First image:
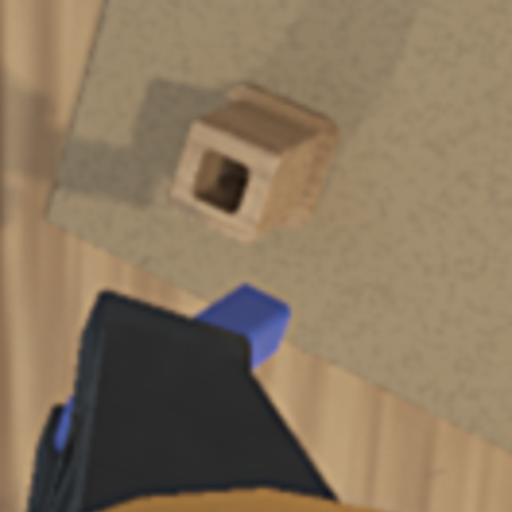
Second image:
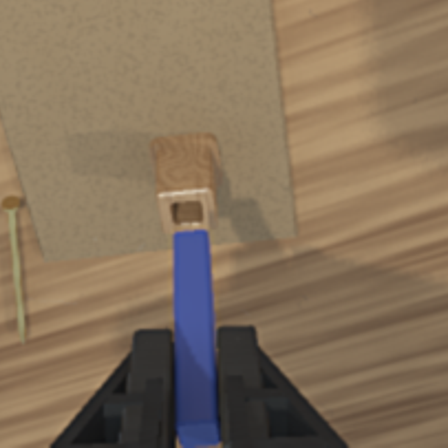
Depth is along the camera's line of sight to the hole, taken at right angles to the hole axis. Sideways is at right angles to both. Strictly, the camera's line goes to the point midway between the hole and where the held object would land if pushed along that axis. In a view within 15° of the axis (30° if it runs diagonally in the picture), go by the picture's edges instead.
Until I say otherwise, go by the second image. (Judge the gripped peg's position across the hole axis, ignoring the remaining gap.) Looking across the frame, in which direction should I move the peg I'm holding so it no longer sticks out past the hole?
To the left.
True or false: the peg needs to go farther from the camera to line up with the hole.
True
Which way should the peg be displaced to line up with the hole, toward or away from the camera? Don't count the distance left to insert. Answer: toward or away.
away
